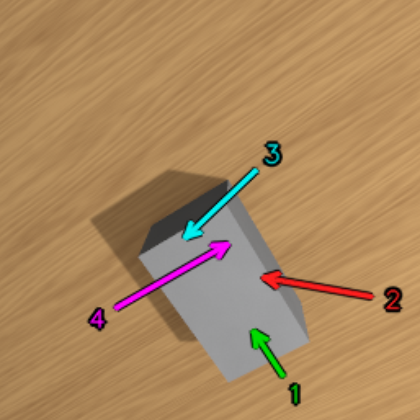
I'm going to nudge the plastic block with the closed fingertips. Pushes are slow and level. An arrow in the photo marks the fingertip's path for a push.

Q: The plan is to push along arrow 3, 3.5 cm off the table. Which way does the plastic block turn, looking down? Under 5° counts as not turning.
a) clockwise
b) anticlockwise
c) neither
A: b
